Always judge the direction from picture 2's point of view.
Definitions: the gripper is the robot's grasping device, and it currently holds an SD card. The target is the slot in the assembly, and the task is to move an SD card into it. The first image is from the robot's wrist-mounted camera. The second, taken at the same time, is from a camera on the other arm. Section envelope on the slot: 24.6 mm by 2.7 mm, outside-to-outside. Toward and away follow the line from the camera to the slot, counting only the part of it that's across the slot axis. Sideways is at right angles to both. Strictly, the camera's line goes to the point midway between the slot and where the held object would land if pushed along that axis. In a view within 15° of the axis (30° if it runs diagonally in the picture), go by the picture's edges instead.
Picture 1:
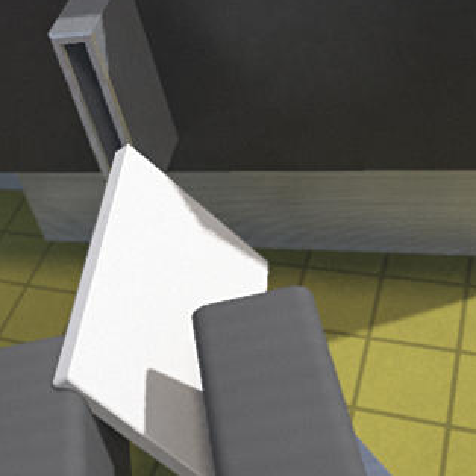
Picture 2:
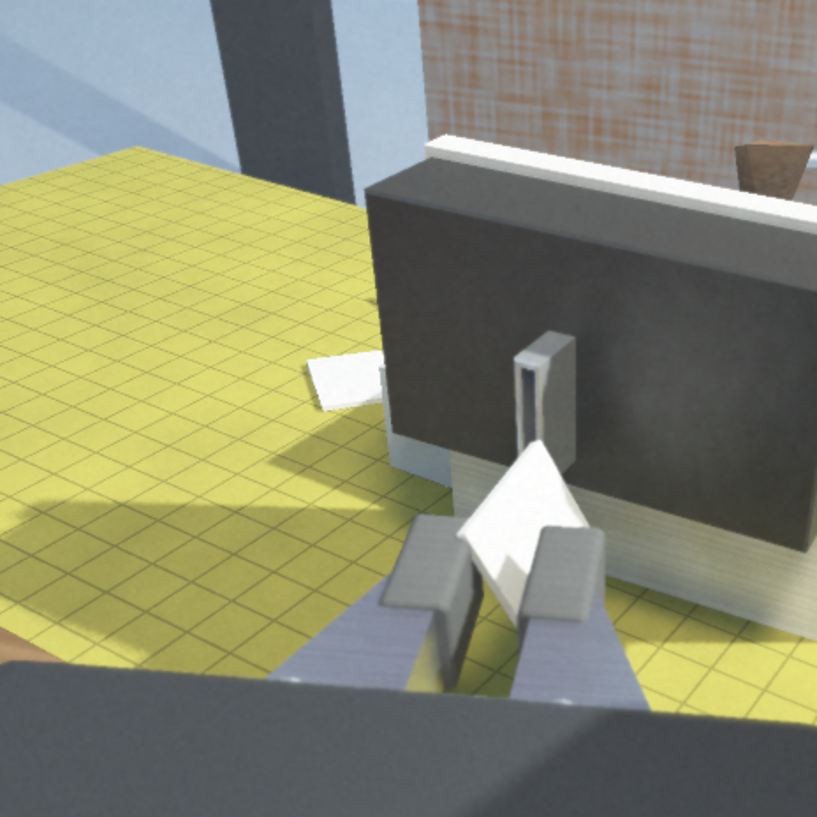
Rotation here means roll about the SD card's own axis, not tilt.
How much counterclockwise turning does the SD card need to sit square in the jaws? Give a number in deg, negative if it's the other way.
-30

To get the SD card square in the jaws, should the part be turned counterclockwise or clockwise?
Clockwise

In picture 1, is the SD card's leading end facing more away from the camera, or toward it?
Away
